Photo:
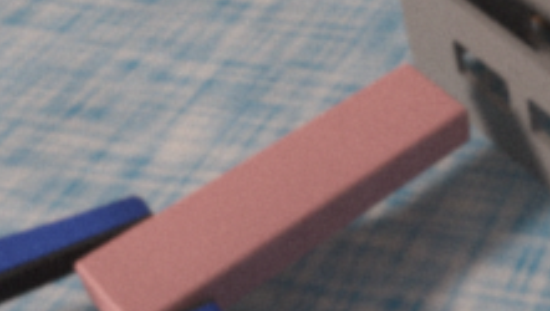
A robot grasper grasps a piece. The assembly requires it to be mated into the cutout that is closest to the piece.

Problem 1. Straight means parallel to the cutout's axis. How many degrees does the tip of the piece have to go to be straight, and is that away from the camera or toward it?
4°, toward the camera
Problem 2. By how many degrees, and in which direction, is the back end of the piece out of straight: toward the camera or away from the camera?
4°, toward the camera
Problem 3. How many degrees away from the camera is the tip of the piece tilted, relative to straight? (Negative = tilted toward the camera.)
4°
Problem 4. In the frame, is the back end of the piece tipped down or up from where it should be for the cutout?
down
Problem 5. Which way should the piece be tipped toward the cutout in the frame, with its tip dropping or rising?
dropping
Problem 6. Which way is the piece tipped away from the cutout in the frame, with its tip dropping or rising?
rising
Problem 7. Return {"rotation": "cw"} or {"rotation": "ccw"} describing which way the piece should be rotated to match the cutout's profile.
{"rotation": "ccw"}
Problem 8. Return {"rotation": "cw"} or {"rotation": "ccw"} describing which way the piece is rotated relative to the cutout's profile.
{"rotation": "cw"}
